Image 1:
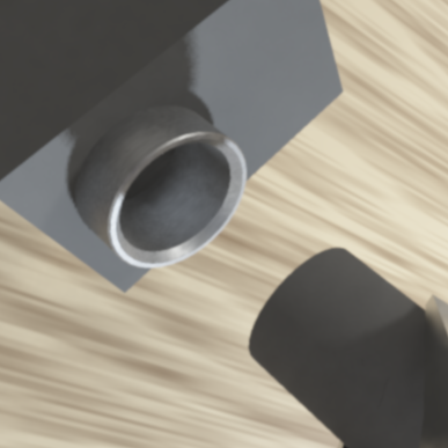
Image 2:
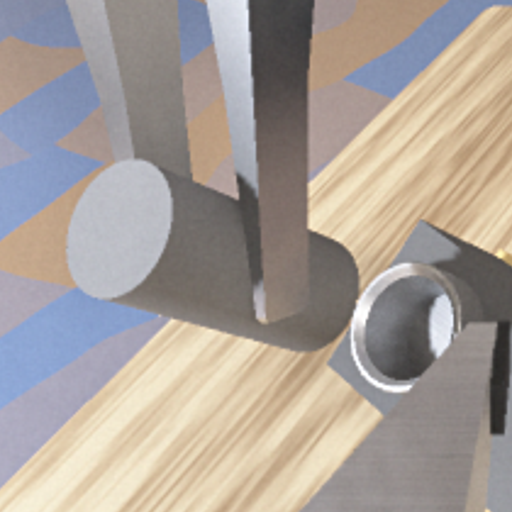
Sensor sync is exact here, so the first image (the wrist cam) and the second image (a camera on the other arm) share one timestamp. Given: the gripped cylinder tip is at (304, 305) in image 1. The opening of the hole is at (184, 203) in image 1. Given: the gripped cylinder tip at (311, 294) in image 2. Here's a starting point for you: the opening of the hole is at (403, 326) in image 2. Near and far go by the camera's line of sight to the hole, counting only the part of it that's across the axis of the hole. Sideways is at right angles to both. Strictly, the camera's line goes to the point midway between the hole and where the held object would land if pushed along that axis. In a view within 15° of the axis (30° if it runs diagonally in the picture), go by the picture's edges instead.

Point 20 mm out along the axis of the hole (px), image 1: (243, 253)
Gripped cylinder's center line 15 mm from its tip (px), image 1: (358, 351)
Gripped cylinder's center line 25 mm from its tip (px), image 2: (239, 269)
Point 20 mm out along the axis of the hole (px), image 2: (358, 310)
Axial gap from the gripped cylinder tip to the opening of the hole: 39 mm
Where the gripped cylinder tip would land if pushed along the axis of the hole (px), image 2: (403, 325)
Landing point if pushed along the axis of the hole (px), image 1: (184, 203)
